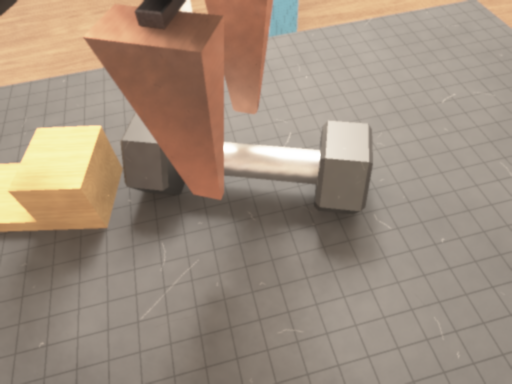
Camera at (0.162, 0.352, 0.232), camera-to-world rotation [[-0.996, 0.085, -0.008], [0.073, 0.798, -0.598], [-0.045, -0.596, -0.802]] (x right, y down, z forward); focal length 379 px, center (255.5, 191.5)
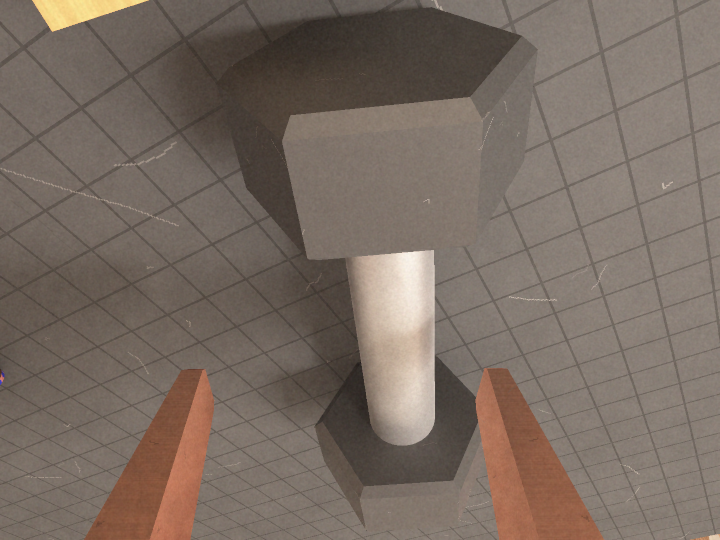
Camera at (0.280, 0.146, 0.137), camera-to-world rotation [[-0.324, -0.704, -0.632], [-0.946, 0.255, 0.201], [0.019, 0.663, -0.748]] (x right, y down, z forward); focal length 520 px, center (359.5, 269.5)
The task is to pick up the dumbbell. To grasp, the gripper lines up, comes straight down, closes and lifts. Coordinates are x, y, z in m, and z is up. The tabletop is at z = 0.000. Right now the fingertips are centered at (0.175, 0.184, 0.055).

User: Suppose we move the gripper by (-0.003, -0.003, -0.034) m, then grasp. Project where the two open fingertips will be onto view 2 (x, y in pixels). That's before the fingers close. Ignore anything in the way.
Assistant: (243, 298) and (469, 298)

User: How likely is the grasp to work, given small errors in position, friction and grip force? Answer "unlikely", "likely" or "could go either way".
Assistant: likely

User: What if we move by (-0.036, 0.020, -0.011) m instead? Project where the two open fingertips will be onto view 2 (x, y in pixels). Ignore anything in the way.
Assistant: (220, 431) and (434, 430)
